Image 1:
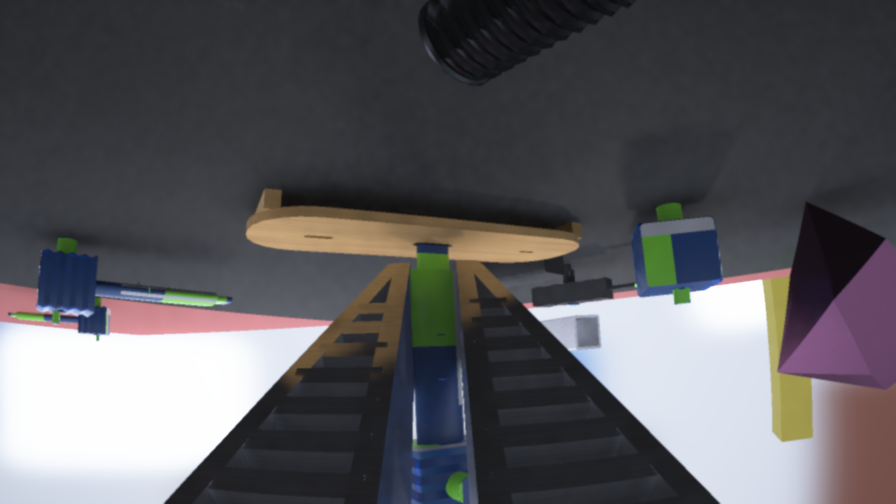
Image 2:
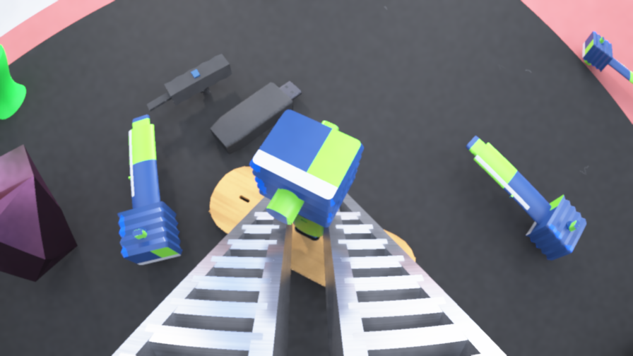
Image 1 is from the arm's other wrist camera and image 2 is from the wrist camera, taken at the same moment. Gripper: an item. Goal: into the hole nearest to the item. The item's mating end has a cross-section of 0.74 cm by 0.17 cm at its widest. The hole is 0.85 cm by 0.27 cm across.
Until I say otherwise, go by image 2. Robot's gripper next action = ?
It's lined up and straight, so push it straight in.

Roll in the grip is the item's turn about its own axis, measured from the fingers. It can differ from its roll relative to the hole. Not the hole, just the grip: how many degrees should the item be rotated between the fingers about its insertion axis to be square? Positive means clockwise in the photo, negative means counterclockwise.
-28°

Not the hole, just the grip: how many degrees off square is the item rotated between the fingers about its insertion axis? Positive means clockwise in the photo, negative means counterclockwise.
28°
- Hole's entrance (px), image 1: x=432, y=245
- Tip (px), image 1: x=432, y=245
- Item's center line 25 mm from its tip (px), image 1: x=437, y=364
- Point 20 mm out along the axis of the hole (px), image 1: x=436, y=339
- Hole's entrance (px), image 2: x=307, y=232
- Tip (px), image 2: x=307, y=231
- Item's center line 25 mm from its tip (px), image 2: x=307, y=207
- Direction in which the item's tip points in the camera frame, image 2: [-0.02, 0.40, 0.92]
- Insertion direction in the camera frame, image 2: [-0.02, 0.40, 0.92]
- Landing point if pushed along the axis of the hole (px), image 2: x=307, y=231
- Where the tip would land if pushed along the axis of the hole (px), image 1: x=432, y=245
